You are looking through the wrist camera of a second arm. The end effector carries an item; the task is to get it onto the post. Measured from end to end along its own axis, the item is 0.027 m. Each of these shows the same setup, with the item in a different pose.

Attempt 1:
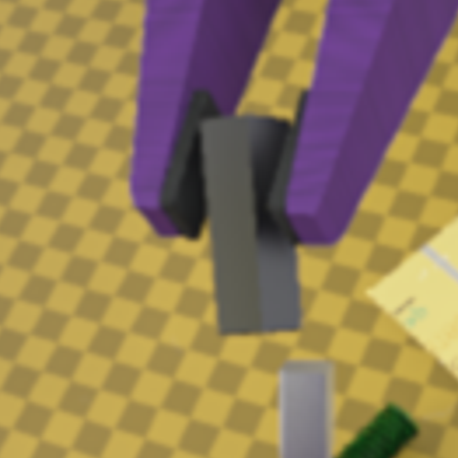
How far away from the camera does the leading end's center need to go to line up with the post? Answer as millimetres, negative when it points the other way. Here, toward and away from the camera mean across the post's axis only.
-7.2

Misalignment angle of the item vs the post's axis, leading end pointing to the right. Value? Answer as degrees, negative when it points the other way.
3
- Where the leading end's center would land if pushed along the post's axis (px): [259, 353]

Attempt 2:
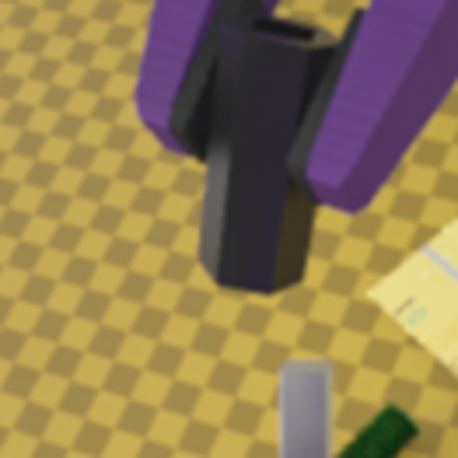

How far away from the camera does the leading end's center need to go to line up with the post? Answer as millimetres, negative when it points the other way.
6.2

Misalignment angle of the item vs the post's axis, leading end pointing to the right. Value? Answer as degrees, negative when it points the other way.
-9
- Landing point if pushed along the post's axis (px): [253, 379]

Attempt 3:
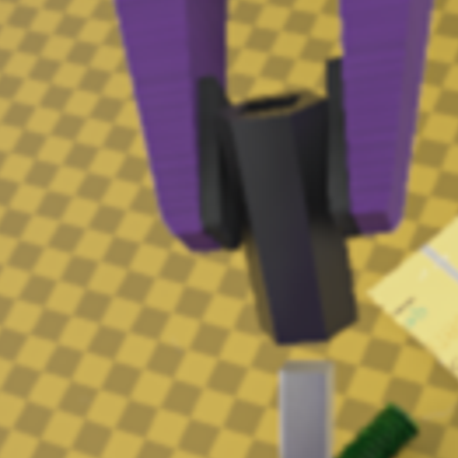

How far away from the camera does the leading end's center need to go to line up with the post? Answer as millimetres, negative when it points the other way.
1.3

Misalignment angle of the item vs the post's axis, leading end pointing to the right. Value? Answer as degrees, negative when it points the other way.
9
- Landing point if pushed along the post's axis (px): [309, 368]

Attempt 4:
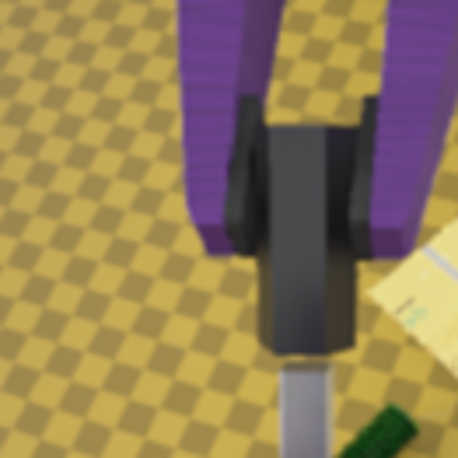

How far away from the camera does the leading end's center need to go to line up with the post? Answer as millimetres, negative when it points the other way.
0.0

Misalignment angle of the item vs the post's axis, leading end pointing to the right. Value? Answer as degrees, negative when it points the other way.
0
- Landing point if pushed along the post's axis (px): [306, 366]

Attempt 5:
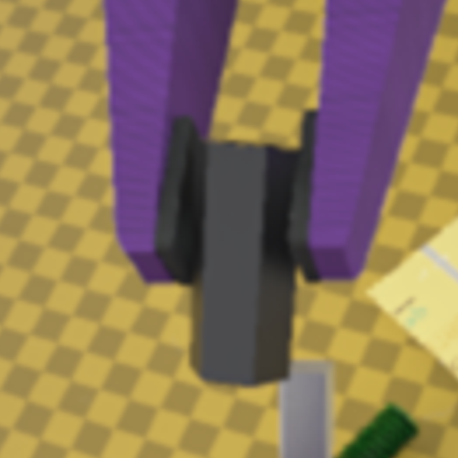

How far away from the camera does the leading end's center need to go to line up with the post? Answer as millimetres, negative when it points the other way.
6.1

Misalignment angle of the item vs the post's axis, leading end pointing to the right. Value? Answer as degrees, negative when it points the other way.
-5
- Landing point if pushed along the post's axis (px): [239, 379]

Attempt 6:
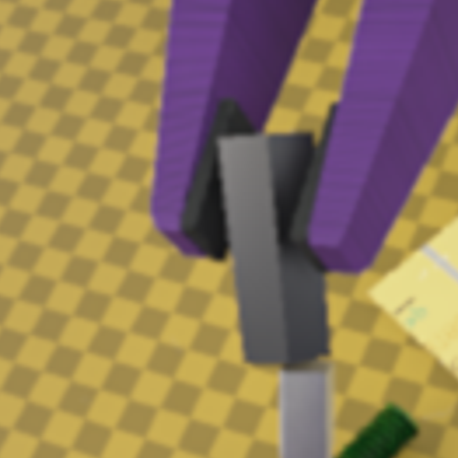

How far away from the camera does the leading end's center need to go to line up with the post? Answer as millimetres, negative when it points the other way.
-0.3

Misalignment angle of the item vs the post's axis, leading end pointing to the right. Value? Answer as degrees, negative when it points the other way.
5
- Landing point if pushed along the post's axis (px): [287, 365]
